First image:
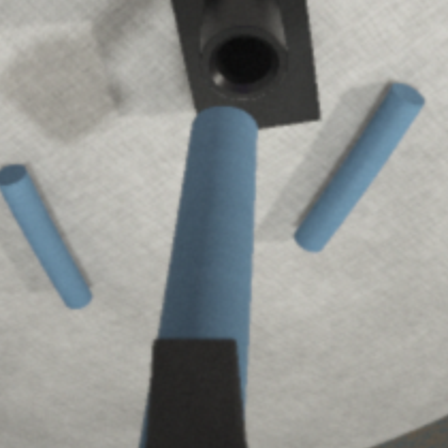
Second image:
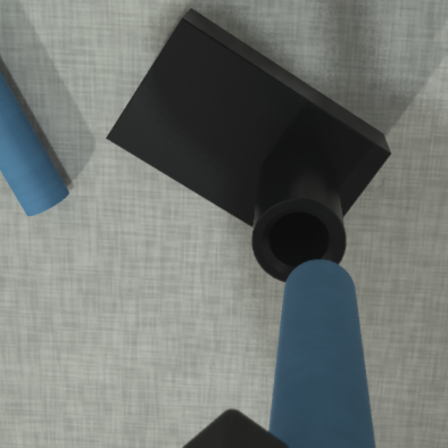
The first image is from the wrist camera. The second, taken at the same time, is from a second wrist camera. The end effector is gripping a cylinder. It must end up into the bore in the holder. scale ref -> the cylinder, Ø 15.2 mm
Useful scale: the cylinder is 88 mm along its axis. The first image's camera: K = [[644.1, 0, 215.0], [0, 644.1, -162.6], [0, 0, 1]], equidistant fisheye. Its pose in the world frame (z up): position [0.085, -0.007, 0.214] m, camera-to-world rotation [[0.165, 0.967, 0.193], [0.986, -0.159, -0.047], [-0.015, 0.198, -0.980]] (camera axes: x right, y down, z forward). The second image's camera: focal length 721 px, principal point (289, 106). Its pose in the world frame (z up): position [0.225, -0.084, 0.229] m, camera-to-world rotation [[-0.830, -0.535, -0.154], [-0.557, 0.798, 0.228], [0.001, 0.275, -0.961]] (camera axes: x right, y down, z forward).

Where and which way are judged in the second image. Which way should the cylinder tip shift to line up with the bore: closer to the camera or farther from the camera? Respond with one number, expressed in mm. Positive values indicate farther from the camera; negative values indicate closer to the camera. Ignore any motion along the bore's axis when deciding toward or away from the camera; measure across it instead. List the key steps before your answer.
The second image: tip at (319, 293), bore at (299, 243)
The first image: tip at (224, 130), bore at (243, 64)
Let g be the gap along the axis, d the offset away from the second image's camera, and s the offset to the right in the second image
s ≈ 4.1 mm
In the second image it looks 10.6 mm out along the axis: 0.45 g + 0.89 d - 0.02 s = 10.6
In the first image it looks 15.2 mm out along the axis: 0.52 g - 0.58 d - 0.62 s = 15.2
Solving: g = 30.4 mm, d = -3.4 mm
So: 3.4
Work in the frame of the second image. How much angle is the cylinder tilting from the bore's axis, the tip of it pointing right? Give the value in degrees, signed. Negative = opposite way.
2
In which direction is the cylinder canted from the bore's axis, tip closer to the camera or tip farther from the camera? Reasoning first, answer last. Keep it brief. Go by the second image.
If it were straight, the cylinder would be seen about 31° from end-on
It's seen about 24° from end-on
Its back end leans 31 - 24 = 7° closer to the camera, so its tip points farther from the camera
So: farther
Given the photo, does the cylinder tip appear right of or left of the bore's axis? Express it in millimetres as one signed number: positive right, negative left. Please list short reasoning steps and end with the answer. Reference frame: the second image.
Tip at (319, 293), bore at (299, 243)
Gap along the axis ≈ 30.2 mm
Pushed straight in, it lands at (314, 230)
Its miss has a component of 16.3 px right
Scale that way ≈ 3.97 px/mm
Offset = 16.3 / 3.97 = 4.1 mm
So: 4.1
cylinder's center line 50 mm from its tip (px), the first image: (205, 318)
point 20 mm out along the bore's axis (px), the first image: (245, 107)
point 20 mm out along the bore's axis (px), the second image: (300, 283)
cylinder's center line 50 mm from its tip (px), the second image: (321, 439)
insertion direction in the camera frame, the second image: [0.00, -0.28, 0.96]
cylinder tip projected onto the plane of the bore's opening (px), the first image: (224, 63)
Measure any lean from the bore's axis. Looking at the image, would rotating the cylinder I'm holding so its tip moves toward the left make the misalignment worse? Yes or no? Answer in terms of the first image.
No
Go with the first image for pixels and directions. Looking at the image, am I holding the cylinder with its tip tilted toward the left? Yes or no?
No
